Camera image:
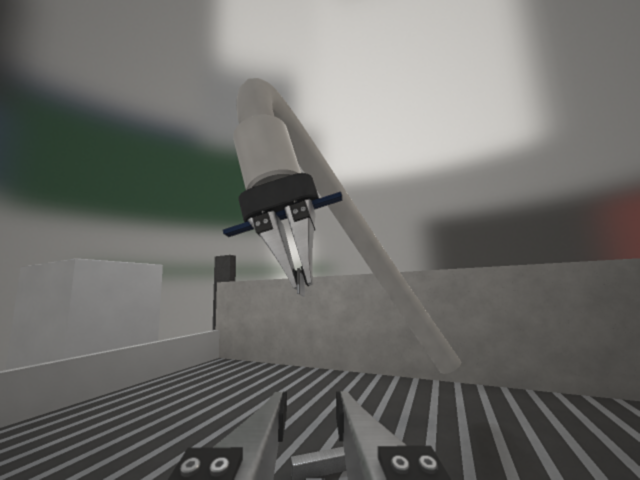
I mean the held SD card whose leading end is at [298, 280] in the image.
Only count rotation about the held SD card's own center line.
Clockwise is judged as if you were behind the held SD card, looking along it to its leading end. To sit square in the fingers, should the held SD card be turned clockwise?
Yes
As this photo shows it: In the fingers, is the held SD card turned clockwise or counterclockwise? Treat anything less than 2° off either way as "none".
Clockwise
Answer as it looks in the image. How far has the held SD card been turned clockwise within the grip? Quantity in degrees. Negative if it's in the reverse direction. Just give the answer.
+15
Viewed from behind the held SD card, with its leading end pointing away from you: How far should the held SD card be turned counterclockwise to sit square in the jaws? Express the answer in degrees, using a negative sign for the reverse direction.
-15
